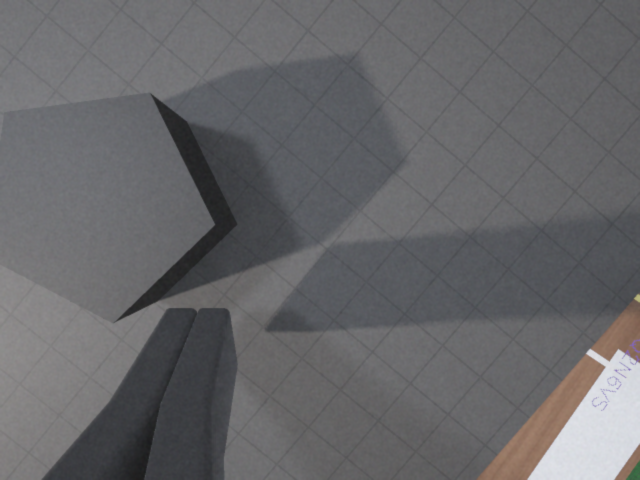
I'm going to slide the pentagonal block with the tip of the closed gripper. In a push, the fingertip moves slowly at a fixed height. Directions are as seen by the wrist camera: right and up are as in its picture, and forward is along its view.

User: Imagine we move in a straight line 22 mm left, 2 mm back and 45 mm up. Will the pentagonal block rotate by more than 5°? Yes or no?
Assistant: Yes
